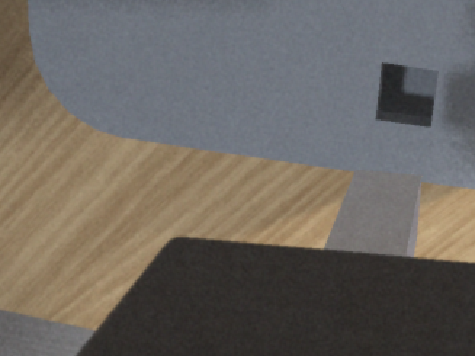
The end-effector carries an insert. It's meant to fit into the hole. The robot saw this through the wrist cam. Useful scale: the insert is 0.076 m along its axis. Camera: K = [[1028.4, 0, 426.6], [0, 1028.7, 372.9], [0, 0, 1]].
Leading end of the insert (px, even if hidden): [387, 202]
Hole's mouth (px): [406, 95]
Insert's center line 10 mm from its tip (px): [379, 228]
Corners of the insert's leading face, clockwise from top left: [360, 173], [417, 178], [413, 232], [358, 227]
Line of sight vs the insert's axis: 19°
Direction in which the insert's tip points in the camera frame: [0.05, -0.46, 0.89]
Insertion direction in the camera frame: [0.05, -0.46, 0.89]
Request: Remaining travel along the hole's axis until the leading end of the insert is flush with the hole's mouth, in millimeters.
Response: Can't tell exactly when looking along the axis: about 30 to 48 mm. A look from the side would help.
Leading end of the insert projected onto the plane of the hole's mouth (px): [409, 121]
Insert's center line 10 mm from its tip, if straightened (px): [379, 228]
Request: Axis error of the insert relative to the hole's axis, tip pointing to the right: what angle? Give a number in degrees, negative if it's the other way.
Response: 0
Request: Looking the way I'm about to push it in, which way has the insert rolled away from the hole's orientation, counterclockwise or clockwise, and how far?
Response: Counterclockwise, 3°.
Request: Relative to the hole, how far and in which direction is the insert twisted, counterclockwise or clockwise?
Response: It's twisted 3° counterclockwise.
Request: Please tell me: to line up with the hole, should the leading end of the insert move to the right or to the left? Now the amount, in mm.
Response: 0.5 mm left
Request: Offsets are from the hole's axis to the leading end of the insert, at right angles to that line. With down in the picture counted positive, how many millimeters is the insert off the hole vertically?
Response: 4.3 mm
